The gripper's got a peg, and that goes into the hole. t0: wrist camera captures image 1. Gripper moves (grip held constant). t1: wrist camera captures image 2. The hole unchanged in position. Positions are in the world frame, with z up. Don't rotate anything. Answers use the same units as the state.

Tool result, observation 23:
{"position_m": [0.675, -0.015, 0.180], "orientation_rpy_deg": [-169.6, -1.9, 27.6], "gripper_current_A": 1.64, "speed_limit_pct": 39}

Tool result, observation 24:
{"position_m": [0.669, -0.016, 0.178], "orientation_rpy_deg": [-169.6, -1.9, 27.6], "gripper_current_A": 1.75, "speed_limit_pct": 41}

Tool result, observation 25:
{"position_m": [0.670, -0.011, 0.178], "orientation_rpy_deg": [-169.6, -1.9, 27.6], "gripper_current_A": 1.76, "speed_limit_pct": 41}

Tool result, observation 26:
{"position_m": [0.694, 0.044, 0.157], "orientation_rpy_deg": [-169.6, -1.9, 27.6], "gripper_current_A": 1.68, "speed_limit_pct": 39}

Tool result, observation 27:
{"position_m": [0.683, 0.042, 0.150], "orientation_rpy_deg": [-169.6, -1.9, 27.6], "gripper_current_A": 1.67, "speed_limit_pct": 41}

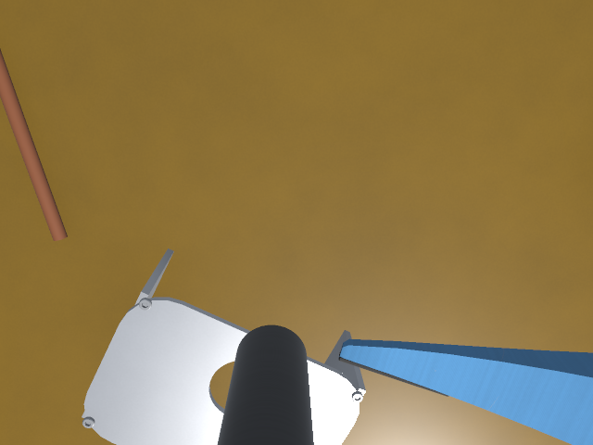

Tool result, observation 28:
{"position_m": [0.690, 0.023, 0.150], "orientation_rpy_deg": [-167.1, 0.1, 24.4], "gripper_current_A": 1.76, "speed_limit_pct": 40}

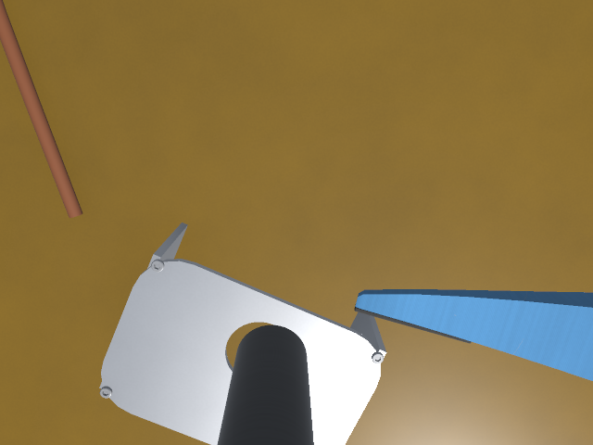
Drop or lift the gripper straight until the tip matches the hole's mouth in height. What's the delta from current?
[0.000, 0.000, -0.011]
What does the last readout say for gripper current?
1.76 A
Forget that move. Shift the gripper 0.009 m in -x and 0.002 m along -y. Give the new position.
[0.681, 0.021, 0.150]
